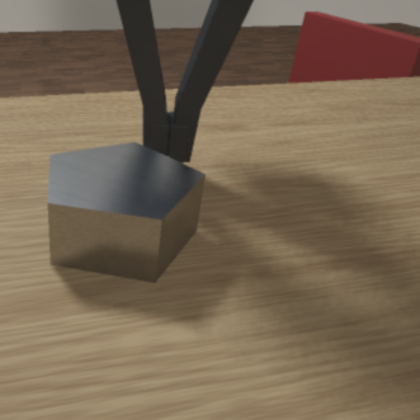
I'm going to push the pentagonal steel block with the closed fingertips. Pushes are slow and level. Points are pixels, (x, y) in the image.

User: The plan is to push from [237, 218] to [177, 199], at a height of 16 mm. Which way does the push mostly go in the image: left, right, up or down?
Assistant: left

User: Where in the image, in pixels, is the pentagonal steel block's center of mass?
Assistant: [118, 205]

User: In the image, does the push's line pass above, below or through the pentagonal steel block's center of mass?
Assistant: Above it

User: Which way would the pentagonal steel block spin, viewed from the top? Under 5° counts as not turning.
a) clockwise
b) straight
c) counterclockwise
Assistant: c
